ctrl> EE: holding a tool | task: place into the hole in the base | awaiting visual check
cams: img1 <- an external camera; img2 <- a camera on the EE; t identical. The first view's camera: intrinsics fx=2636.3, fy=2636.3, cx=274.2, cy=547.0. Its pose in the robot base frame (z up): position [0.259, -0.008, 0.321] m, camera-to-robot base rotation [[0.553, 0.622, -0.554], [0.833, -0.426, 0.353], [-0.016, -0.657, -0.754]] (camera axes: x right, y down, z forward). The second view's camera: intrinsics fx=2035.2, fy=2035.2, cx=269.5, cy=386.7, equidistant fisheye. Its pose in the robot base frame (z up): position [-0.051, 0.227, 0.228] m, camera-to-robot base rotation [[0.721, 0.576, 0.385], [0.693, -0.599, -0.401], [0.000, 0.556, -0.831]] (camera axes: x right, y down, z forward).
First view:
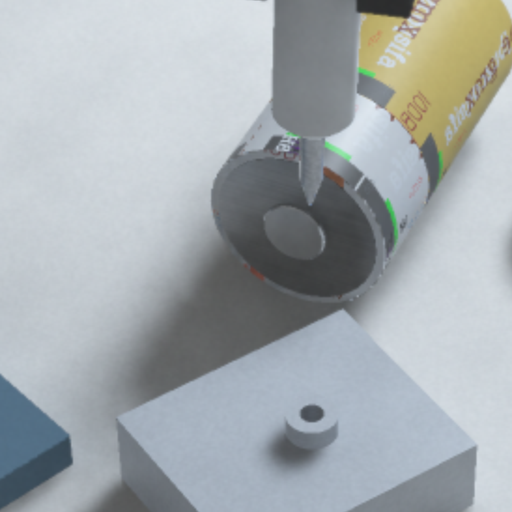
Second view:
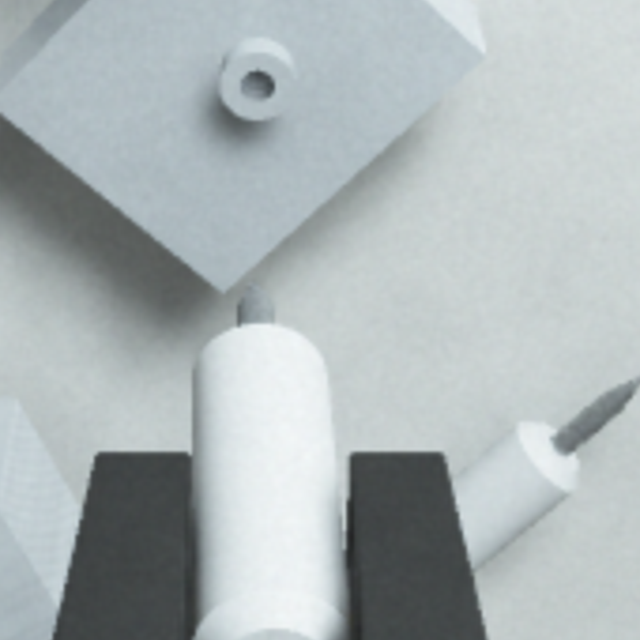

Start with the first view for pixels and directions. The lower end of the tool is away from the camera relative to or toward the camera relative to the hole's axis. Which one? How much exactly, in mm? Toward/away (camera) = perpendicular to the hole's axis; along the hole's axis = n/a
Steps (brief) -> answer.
The first view: tip at [310, 204], hole at [312, 413]
The second view: tip at [254, 282], hole at [257, 86]
Let g be the gap along the axis, d the offset away from the first view's camera, and s the offset to the right in the first view
s ≈ 0.0 mm
In the first view it looks 30.6 mm out along the axis: 0.69 g + 0.72 d = 30.6
In the second view it looks 18.6 mm out along the axis: 0.43 g - 0.88 d - 0.21 s = 18.6
Solving: g = 44.0 mm, d = 0.4 mm
Answer: away, 0.4 mm

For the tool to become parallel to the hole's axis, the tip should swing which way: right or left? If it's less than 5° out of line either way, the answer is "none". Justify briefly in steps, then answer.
Tip at [310, 204]
30 mm back along its center line: [316, 39]
If it were straight, that would be at [308, 40]
The difference has a component of 7.7 px right
At about 7.24 px/mm, that's 7.7 / 7.24 = 1.1 mm
Its rear end leans asin(1.1 / 30) = 2° that way, so its tip points left
Answer: none
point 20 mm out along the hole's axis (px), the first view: [311, 322]
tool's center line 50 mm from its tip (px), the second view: [271, 617]
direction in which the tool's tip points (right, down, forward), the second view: [-0.03, -0.54, 0.84]
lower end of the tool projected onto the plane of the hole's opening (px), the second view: [256, 85]
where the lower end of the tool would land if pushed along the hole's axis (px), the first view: [311, 412]
